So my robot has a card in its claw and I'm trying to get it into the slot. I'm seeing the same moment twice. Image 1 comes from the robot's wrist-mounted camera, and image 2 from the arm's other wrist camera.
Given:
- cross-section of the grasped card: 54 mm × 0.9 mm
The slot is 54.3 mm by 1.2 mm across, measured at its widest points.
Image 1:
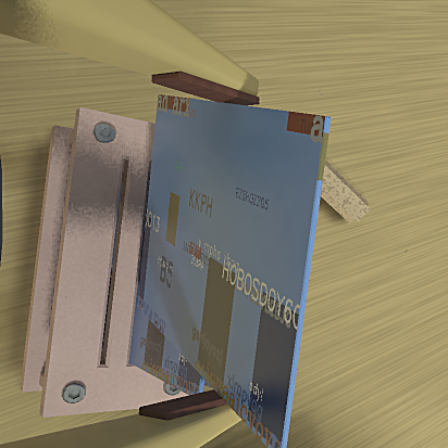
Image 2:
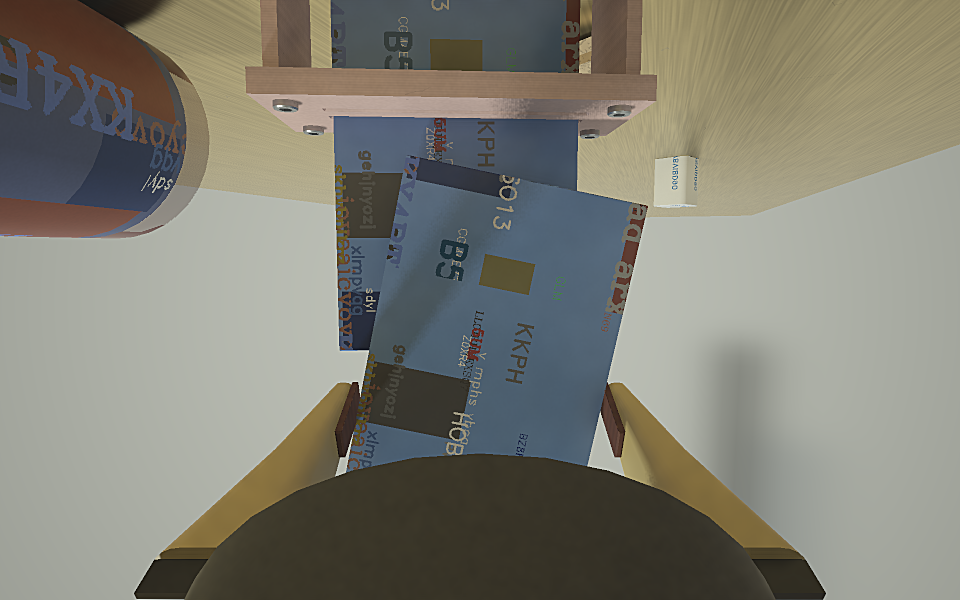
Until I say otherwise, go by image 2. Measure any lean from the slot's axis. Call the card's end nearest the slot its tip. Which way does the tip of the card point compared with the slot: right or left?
Right
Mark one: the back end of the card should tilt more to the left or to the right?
right
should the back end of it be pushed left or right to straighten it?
right
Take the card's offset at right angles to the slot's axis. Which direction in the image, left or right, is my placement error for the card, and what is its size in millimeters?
Right, 14.9 mm
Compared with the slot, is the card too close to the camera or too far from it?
Too far
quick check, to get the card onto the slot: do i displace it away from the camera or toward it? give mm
toward the camera, 4.2 mm
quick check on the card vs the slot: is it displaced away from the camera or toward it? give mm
away from the camera, 4.2 mm
